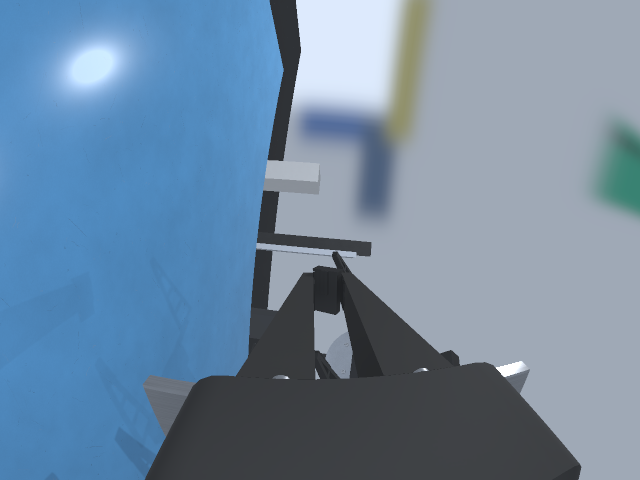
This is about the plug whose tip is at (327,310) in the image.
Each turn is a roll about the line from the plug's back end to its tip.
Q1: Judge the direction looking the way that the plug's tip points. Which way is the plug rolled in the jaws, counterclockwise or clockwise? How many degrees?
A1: clockwise, 30 degrees
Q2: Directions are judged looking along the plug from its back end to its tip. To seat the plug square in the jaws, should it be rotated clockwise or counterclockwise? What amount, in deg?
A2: counterclockwise, 30 degrees
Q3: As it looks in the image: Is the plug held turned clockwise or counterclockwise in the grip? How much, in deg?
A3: clockwise, 30 degrees
